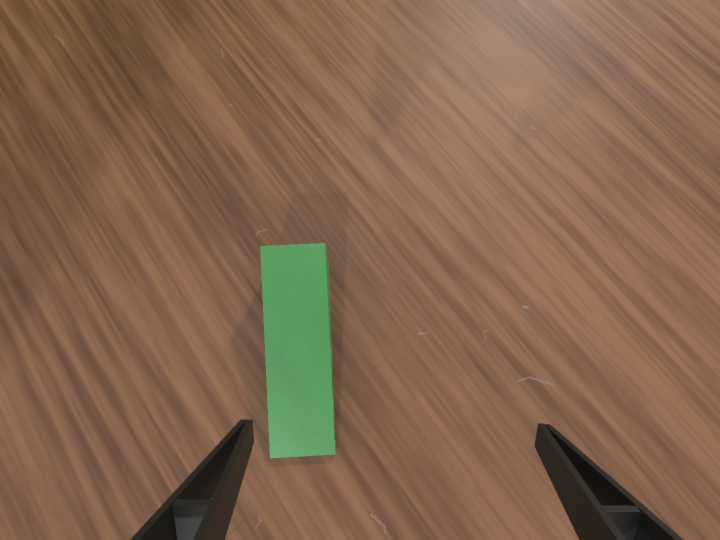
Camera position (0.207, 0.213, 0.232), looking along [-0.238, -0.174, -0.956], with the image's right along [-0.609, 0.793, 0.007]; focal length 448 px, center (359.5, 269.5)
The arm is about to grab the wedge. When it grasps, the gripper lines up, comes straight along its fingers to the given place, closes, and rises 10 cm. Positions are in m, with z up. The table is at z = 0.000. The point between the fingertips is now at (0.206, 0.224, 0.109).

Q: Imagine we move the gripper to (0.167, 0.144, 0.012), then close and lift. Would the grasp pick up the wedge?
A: Yes

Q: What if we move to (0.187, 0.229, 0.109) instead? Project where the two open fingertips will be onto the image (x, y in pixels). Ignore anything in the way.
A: (312, 383) and (586, 387)

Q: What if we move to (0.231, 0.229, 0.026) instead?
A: (265, 478) and (439, 481)

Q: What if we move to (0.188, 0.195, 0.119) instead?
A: (203, 301) and (488, 305)
